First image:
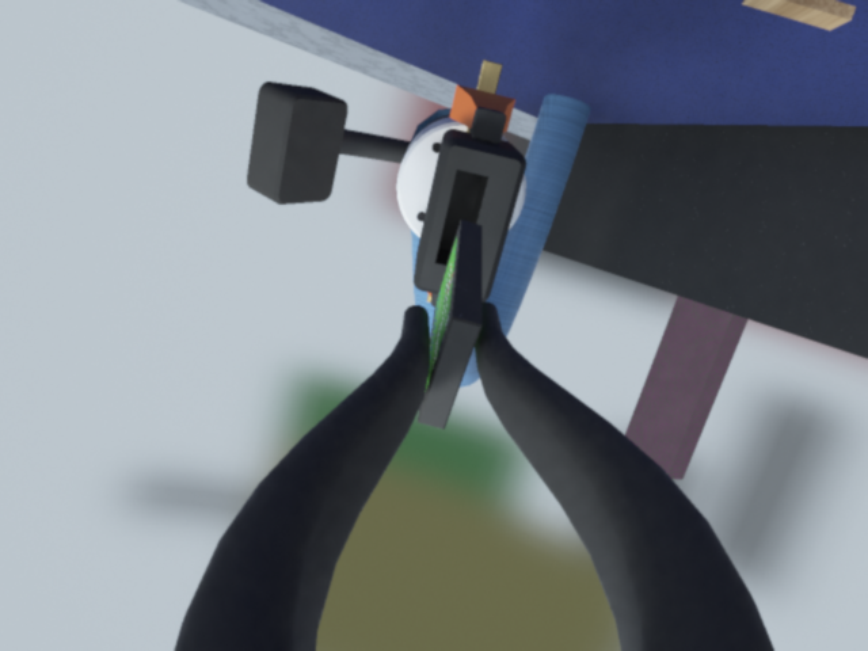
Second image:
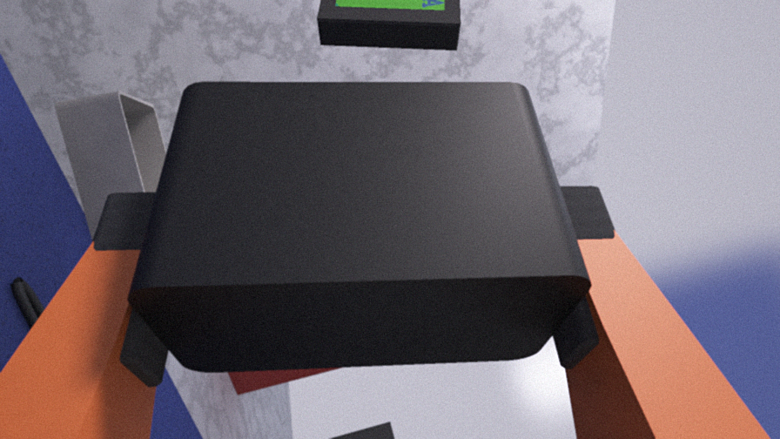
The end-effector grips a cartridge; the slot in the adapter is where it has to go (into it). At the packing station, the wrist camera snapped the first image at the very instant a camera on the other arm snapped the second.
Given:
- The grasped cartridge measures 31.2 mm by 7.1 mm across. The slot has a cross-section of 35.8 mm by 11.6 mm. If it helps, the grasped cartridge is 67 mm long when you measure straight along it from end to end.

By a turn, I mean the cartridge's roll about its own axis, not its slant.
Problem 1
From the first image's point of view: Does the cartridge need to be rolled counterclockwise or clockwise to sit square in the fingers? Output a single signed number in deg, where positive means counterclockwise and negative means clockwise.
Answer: 18
